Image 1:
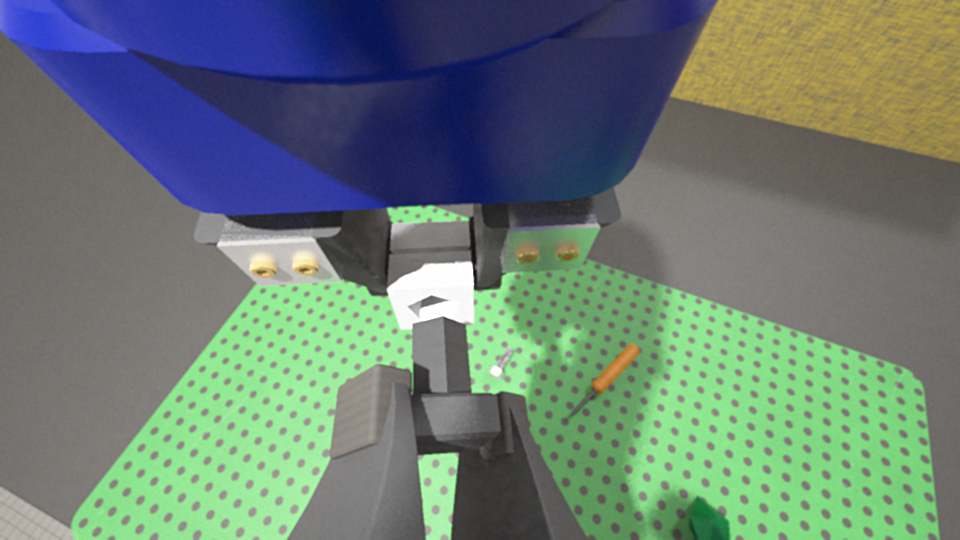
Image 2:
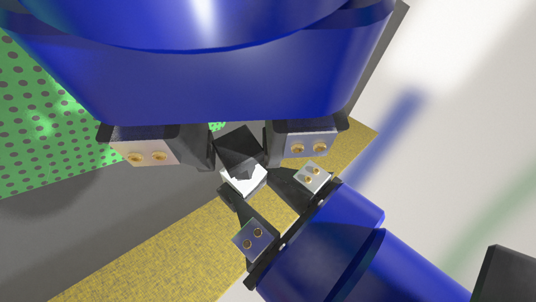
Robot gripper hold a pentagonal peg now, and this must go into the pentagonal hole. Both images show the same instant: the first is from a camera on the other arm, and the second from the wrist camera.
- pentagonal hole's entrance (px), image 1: (434, 308)
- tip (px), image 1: (438, 327)
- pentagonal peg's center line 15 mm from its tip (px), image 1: (440, 383)
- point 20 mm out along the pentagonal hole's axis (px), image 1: (434, 378)
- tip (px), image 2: (243, 170)
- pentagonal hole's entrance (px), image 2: (243, 171)
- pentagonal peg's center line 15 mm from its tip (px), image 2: (240, 159)
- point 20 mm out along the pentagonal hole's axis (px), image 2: (241, 157)
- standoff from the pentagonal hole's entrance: 7.1 mm
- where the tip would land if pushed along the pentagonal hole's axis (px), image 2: (244, 174)
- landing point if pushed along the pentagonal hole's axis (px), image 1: (437, 304)
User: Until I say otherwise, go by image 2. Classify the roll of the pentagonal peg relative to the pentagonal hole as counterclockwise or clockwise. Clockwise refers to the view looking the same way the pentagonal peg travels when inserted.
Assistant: clockwise
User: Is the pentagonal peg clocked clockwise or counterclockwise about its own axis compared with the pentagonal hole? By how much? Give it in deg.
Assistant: 14° clockwise
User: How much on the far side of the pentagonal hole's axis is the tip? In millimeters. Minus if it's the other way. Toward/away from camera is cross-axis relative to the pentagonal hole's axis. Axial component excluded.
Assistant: -2.6
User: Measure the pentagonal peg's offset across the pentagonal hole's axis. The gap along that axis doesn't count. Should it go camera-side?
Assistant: No.
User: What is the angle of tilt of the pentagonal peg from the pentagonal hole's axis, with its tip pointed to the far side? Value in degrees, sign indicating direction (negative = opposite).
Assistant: -1
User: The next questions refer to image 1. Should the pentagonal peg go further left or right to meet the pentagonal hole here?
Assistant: left
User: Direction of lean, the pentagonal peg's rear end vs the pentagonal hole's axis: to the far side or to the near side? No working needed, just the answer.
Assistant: far side
